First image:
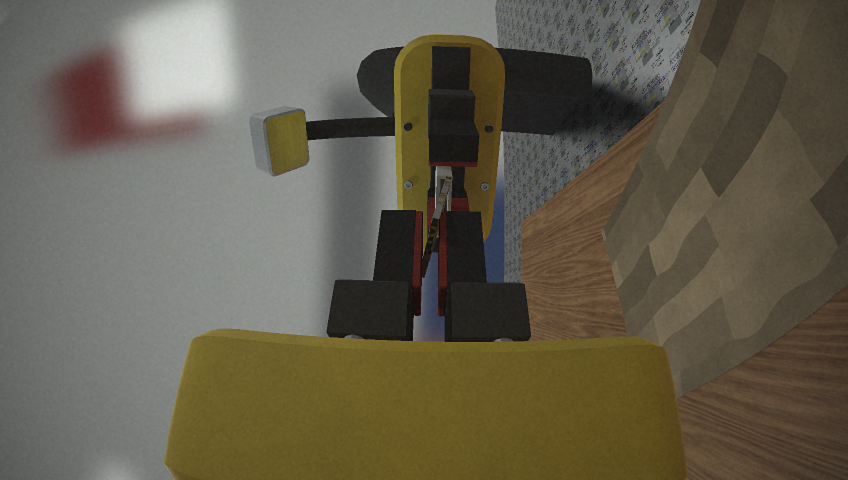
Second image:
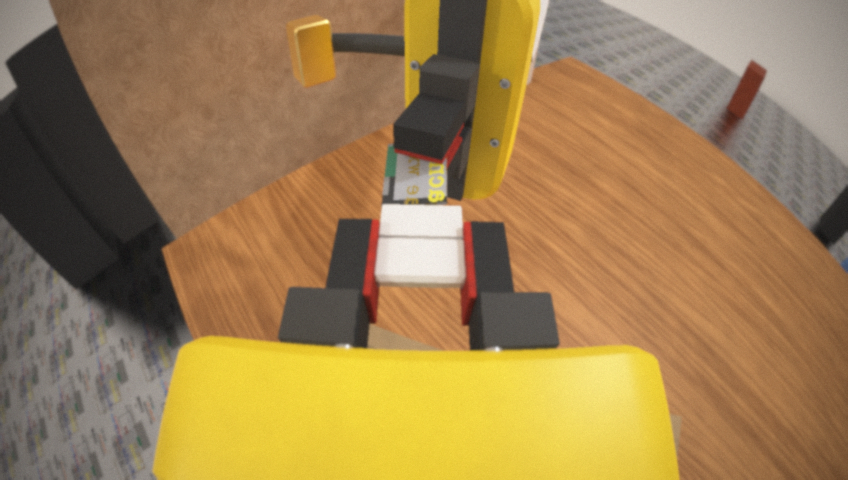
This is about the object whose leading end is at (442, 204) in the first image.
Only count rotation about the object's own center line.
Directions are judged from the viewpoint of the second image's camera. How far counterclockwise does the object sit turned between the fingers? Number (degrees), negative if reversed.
+11

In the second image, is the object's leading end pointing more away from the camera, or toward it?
Toward

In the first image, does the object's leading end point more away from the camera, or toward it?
Away
